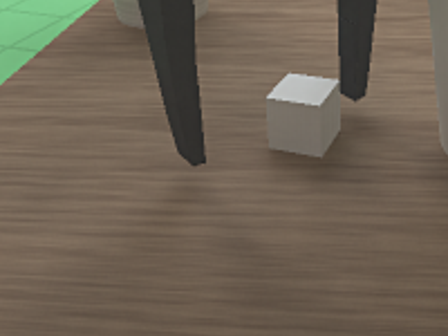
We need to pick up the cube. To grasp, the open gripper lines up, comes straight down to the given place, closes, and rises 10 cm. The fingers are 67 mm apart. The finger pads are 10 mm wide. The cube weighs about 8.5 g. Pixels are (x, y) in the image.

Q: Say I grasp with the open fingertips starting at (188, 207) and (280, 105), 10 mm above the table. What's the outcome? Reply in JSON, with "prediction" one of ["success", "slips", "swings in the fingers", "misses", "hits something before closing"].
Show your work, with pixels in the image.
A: Way in: a finger hits the cube at (281, 81).
Answer: {"prediction": "hits something before closing"}
